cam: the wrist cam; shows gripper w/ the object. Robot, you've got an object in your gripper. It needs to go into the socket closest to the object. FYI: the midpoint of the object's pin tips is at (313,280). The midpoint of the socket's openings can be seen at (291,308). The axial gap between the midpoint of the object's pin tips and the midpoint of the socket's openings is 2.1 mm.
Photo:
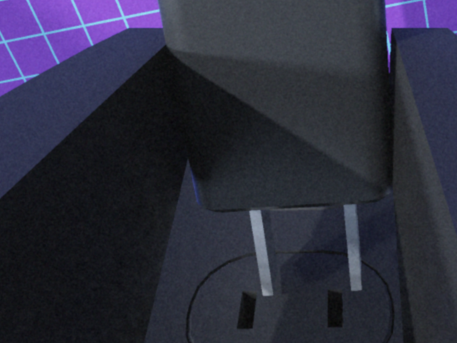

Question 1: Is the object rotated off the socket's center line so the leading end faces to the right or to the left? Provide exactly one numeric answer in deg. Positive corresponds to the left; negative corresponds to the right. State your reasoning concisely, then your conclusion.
Leading end at (313,280)
30 mm back along its center line: (291,93)
If it were straight, that would be at (307,106)
The difference has a component of 15.0 px to the left
At about 7.94 px/mm, that's 15.0 / 7.94 = 1.9 mm
Its tail end leans asin(1.9 / 30) = 4° that way, so its leading end points to the right
=> -4
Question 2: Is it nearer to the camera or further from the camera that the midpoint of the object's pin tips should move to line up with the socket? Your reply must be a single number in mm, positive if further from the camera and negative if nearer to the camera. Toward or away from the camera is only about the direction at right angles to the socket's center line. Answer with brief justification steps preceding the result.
Leading end at (313,280), socket at (291,308)
Gap along the axis ≈ 2.1 mm
Pushed straight in, it lands at (313,290)
Its miss has a component of 16.1 px further from the camera
Scale that way ≈ 5.22 px/mm
Offset = 16.1 / 5.22 = 3.1 mm
=> -3.1
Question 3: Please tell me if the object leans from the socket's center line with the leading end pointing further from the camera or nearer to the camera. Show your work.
If it were straight, the object would be seen about 44° from end-on
It's seen about 52° from end-on
Its tail end leans 52 - 44 = 8° further from the camera, so its leading end points nearer to the camera
=> nearer
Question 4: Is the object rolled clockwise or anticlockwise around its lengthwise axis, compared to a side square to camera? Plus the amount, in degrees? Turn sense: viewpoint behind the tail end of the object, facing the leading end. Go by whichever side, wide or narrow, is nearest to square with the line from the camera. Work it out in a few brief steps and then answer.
Across its leading end, its midline runs from (265,283) to (361,277)
Square to the camera, that would run from (265,287) to (361,274)
So it's rolled about 7° clockwise
=> clockwise, 7°
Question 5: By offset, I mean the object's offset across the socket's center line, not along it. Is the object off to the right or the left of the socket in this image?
The right
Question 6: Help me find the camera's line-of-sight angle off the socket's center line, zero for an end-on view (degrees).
42°
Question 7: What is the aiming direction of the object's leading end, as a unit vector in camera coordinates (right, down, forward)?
[0.08, 0.91, 0.40]
